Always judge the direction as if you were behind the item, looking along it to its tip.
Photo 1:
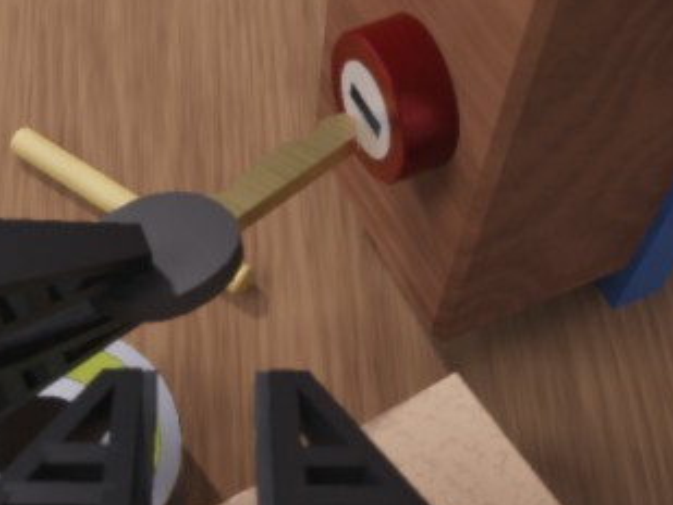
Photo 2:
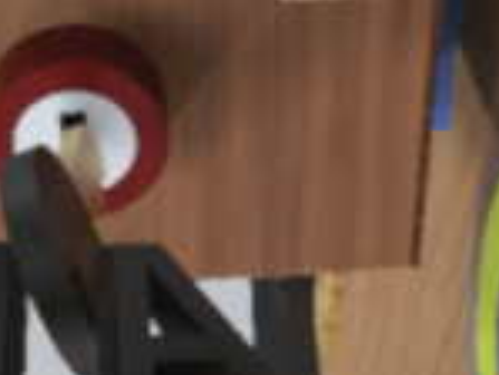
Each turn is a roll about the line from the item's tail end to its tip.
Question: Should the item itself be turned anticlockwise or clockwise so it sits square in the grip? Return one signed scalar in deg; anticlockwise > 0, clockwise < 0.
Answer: -24.5
